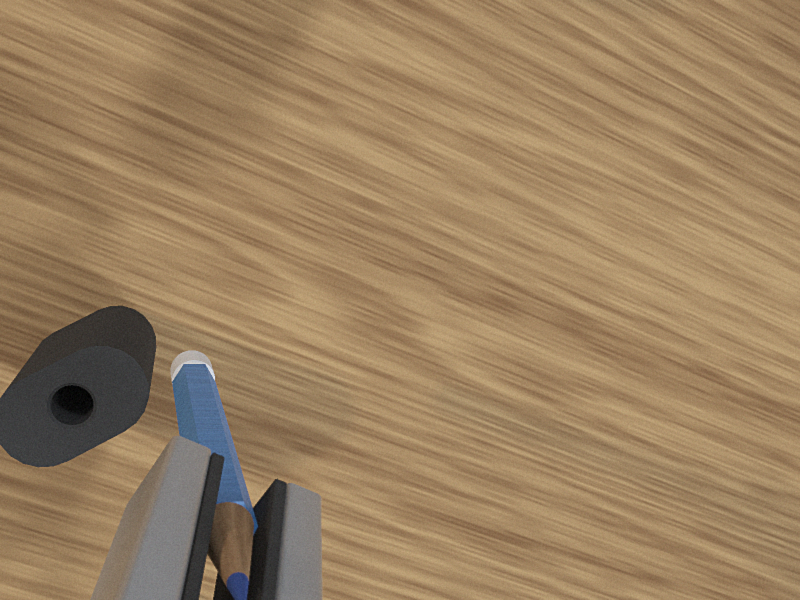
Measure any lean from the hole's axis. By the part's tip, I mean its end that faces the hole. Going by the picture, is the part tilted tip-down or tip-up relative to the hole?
tip-up
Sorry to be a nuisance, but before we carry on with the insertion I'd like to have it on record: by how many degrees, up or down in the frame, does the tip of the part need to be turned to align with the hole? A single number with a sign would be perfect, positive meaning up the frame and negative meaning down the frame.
-2°
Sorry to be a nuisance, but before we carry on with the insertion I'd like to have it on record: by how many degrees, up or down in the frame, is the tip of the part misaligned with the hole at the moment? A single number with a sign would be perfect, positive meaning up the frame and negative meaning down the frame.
+2°
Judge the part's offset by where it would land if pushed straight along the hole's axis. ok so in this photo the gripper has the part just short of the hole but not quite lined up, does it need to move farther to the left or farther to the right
farther to the left
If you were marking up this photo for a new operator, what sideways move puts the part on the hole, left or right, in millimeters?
Left, 26.5 mm
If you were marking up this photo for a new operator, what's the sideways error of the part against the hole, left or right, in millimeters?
Right, 26.5 mm
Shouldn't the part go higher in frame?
No
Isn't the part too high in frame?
Yes
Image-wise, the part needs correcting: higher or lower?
Lower
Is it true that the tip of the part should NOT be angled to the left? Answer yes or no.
yes
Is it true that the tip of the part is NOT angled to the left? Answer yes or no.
no
